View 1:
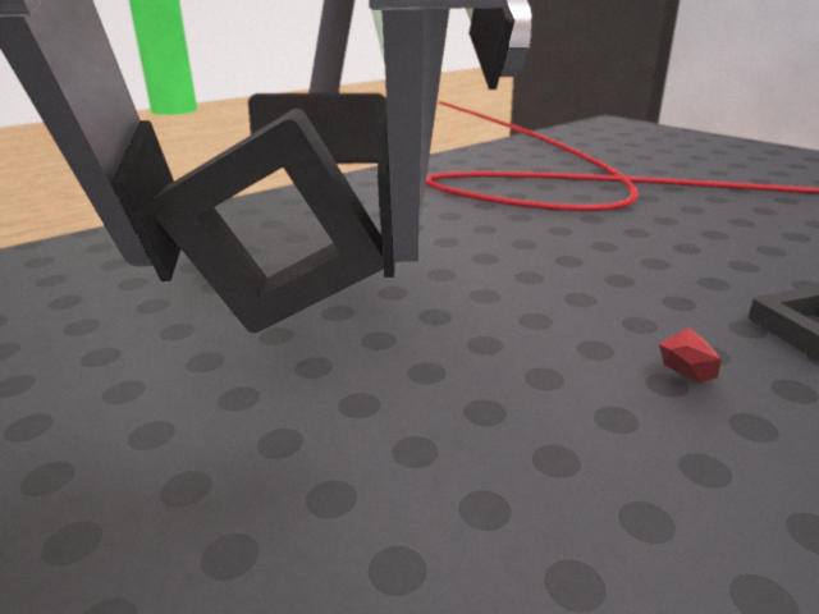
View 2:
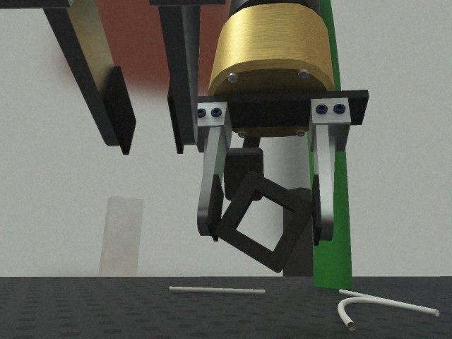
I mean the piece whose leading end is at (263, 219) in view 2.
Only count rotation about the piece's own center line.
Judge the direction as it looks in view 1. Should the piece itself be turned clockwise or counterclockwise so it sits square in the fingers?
Clockwise
